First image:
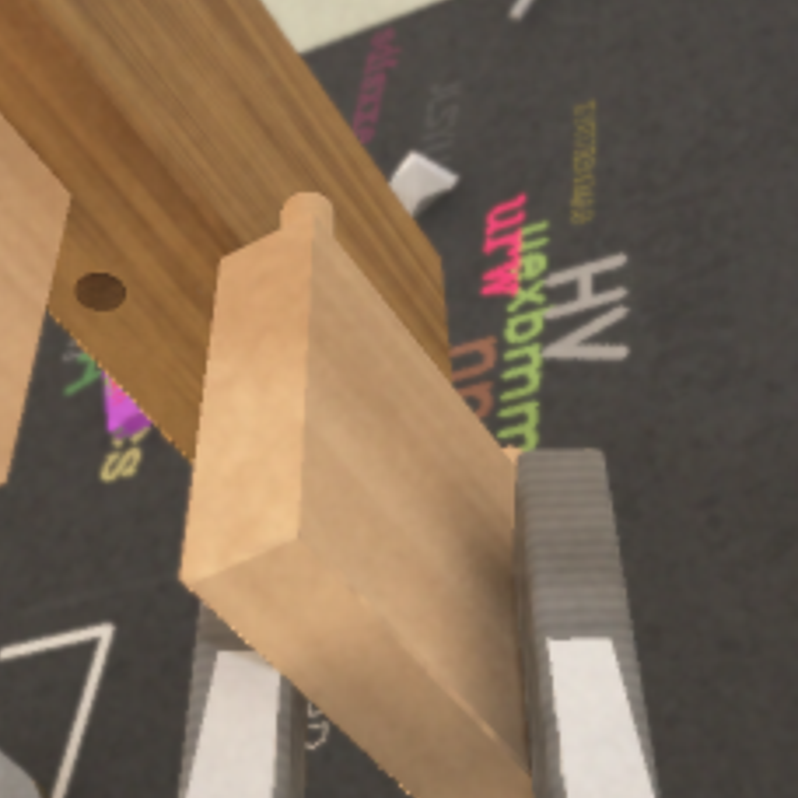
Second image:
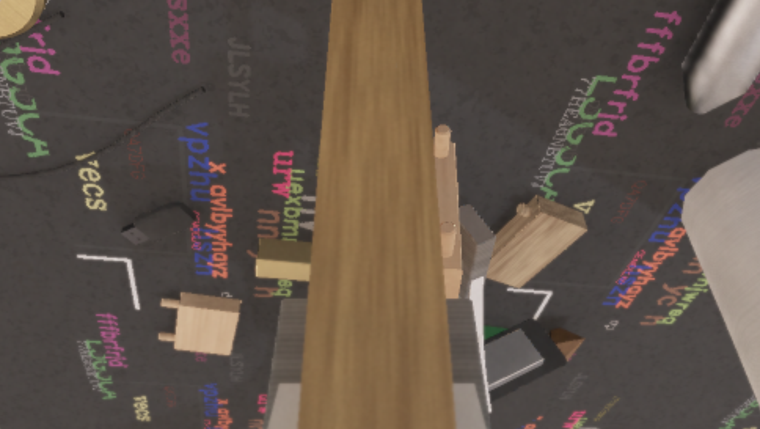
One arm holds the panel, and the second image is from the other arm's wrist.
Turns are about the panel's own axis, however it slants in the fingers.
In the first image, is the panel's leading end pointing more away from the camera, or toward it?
Away
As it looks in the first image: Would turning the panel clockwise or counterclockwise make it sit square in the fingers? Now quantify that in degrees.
Clockwise, 30 degrees
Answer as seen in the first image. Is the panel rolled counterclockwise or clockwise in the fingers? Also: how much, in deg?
Counterclockwise, 30 degrees
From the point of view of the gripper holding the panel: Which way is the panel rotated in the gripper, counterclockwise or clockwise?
Counterclockwise
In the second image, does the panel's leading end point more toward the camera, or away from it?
Toward
